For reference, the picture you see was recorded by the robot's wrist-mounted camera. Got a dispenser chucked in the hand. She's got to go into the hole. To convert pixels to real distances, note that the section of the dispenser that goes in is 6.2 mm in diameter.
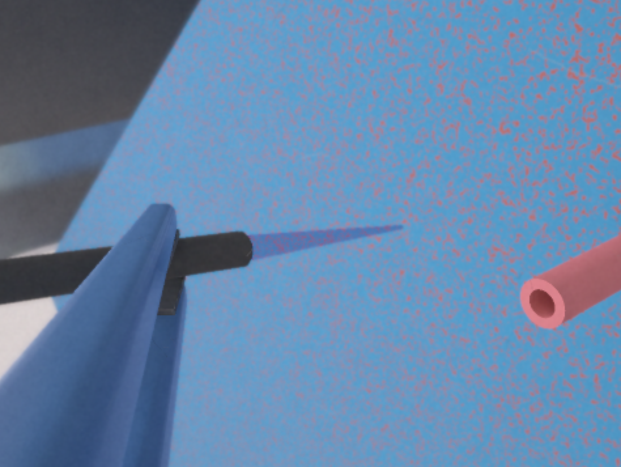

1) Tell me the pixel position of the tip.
(401,227)

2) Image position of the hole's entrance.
(541,303)

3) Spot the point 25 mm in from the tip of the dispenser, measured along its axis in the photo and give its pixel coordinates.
(332,236)

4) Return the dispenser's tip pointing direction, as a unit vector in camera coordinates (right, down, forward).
[0.79, -0.14, 0.59]

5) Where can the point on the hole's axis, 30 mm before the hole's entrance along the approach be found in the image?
(454,350)

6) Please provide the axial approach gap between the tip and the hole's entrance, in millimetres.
5.0

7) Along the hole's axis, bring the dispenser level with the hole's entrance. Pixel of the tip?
(414,222)

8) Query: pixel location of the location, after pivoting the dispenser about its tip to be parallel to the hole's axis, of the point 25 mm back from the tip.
(330,254)

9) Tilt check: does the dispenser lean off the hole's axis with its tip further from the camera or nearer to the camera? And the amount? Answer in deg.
8 degrees further

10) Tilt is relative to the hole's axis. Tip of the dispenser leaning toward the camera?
No

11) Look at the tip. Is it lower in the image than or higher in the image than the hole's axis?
higher

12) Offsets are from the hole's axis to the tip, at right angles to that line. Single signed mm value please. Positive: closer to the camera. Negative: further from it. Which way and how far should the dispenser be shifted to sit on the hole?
30.4

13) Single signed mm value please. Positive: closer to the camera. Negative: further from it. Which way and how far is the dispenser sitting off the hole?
-30.4

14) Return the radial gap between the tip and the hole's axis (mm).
44.8
